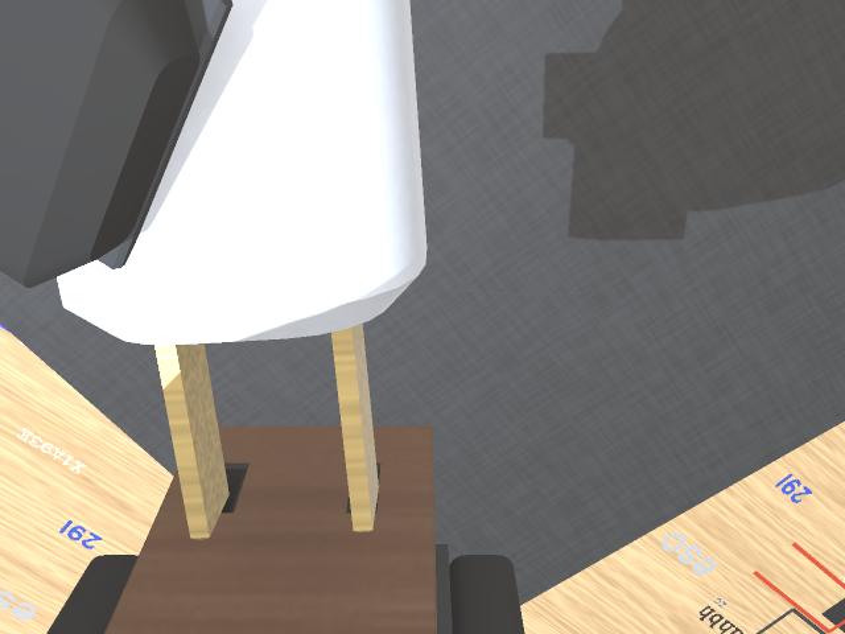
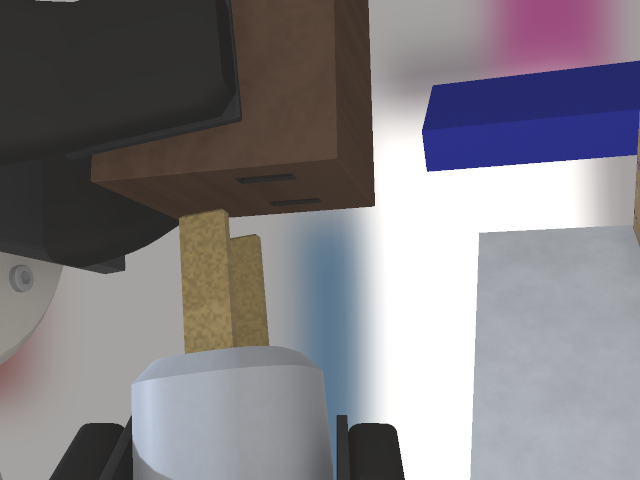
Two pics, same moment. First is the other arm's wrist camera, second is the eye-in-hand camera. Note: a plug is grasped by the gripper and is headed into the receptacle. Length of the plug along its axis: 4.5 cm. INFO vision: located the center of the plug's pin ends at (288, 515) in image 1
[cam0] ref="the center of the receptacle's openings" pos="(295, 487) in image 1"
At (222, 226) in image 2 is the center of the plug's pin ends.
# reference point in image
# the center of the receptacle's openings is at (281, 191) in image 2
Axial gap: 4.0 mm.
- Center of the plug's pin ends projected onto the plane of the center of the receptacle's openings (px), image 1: (292, 554)
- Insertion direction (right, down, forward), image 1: [0.00, 0.90, 0.43]
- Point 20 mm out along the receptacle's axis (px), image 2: (282, 340)
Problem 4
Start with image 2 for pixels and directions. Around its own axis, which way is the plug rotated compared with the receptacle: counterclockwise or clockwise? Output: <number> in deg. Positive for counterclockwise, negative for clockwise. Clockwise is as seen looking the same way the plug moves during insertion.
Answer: -1.2
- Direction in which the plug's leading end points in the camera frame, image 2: [-0.10, -0.95, 0.28]
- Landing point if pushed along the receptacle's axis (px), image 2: (222, 198)
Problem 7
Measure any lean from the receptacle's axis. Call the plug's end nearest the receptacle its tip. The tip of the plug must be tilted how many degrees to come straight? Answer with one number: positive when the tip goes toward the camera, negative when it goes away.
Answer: +6.0°
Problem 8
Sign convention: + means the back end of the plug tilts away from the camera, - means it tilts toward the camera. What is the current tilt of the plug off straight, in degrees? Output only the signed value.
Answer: -6.0
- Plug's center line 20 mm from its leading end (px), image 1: (255, 278)
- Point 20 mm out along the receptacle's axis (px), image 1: (279, 289)
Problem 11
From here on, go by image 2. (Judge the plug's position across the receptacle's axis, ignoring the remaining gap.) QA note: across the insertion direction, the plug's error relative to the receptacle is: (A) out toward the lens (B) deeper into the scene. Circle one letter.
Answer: B
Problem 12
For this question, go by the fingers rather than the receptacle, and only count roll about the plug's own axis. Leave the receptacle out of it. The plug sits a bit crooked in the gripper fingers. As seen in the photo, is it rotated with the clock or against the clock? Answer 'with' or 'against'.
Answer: against
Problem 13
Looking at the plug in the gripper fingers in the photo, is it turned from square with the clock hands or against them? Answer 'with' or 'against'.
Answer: against
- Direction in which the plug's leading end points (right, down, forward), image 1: [0.07, 0.94, 0.33]
